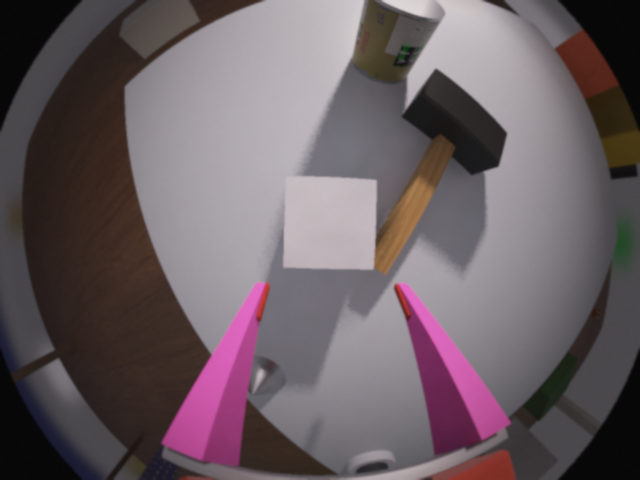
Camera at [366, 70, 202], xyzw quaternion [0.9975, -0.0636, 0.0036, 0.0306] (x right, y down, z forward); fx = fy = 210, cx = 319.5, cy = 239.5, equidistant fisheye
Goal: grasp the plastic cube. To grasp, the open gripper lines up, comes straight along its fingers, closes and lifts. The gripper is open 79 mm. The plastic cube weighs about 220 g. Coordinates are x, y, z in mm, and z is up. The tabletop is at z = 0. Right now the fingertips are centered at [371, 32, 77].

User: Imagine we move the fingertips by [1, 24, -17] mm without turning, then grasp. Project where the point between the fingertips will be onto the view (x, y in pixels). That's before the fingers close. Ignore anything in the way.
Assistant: [328, 245]

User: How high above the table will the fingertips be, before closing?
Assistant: 60 mm

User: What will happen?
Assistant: It's held firmly, and lifts cleanly.

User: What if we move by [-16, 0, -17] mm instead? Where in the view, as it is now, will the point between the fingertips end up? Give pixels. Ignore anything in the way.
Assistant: [308, 282]

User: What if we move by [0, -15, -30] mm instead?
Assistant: [332, 294]

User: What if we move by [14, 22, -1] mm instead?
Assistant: [352, 248]

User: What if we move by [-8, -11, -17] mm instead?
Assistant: [321, 295]
